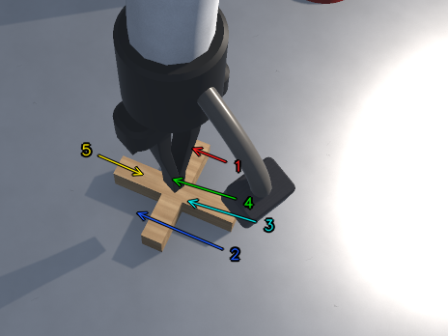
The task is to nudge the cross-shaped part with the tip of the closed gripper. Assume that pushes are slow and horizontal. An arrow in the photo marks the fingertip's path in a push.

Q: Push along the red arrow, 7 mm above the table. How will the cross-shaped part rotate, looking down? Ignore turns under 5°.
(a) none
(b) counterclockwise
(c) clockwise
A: b
